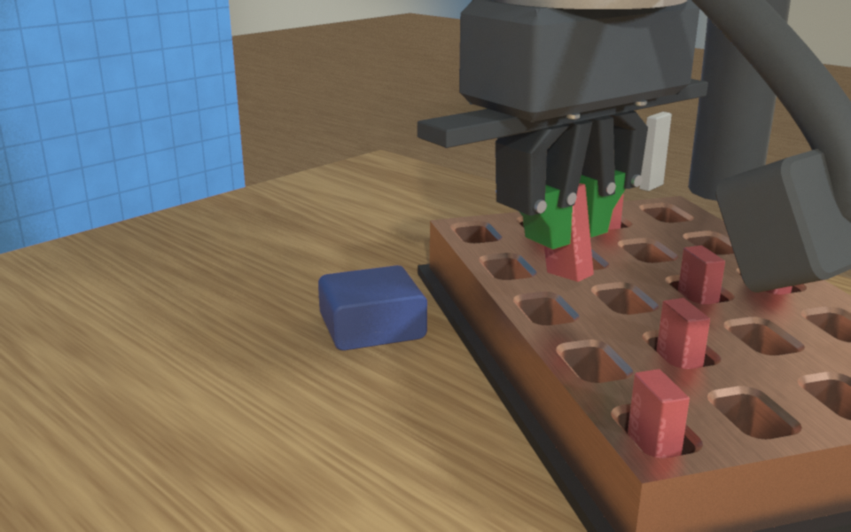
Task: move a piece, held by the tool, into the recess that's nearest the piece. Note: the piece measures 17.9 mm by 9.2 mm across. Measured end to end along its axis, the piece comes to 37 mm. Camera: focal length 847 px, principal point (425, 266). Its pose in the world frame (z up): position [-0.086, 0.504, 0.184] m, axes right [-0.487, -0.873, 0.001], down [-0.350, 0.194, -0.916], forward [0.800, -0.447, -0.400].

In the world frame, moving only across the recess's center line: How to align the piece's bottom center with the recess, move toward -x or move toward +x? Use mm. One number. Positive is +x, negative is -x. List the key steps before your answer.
Move to the right ≈ -8.7 mm, along [-0.63, -0.78, 0.00]
Move further from the camera ≈ -2.7 mm, along [0.78, -0.63, 0.00]
x: -8.7 × -0.63 + -2.7 × 0.78 = 3.4 mm
Answer: 3.4
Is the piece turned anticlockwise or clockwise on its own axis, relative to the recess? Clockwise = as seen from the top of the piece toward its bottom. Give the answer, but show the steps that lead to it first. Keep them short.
Across its bottom, its midline runs from (561, 277) to (578, 269)
Matched to the recess, that would run from (559, 276) to (580, 271)
So it's rolled about 20° anticlockwise
Answer: anticlockwise
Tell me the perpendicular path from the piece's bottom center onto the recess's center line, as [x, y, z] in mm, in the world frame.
[3.4, 8.5, 0.0]
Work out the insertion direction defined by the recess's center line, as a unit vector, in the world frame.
[0.00, 0.00, -1.00]
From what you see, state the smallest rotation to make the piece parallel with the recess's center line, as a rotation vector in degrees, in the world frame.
[7, -7, 0]
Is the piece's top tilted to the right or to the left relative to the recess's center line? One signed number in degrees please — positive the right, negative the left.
-9
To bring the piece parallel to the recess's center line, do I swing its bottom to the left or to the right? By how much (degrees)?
left, 9 degrees
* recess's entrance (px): (545, 307)
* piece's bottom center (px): (570, 273)
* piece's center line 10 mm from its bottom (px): (567, 250)
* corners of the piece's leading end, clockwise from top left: (546, 272), (562, 265), (594, 274), (577, 282)
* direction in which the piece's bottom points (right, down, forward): [0.16, 0.92, 0.35]
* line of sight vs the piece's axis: 68 degrees
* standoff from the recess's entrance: 14.6 mm
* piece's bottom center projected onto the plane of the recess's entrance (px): (567, 306)
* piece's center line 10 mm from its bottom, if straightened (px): (571, 250)
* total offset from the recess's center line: 9.1 mm
